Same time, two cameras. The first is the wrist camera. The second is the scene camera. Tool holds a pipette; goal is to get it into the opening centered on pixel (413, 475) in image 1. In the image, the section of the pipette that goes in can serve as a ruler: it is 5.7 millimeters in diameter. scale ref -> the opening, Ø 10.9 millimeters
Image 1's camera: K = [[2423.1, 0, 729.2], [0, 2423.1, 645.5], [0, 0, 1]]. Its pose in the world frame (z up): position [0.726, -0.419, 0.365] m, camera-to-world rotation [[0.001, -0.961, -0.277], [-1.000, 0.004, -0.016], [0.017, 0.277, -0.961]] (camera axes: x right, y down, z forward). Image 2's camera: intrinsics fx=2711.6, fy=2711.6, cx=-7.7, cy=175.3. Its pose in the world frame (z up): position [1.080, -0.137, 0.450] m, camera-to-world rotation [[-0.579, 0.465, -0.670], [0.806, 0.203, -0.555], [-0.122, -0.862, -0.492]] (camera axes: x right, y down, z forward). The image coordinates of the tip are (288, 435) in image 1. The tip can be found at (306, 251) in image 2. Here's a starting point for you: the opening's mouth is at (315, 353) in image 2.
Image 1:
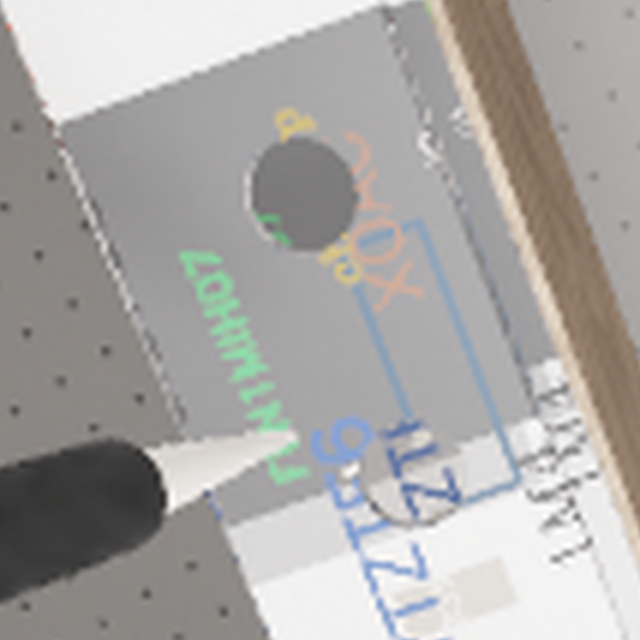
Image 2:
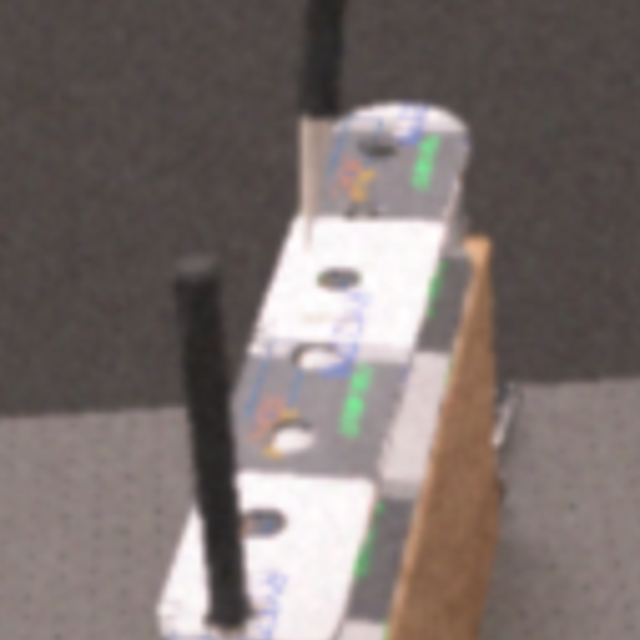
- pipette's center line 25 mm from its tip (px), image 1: (175, 474)
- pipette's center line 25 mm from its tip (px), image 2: (314, 154)
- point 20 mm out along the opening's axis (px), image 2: (308, 273)
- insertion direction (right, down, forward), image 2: [0.12, 0.86, 0.49]
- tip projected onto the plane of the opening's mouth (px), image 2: (317, 387)
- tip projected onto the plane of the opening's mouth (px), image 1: (342, 370)

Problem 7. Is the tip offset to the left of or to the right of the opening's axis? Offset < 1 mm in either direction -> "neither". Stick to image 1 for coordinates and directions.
left

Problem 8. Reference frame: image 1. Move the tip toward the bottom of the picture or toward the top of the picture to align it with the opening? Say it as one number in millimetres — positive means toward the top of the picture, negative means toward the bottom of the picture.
-10.6

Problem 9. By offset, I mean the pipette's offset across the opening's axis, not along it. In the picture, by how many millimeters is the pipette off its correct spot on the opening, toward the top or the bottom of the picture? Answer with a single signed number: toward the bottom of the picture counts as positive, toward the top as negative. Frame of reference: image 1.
-10.6 mm

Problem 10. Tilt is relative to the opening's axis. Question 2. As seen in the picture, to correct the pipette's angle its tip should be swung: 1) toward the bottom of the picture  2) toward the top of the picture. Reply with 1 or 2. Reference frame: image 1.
2

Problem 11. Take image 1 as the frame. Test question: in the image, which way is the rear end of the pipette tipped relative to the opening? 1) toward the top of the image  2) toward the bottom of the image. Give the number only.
1
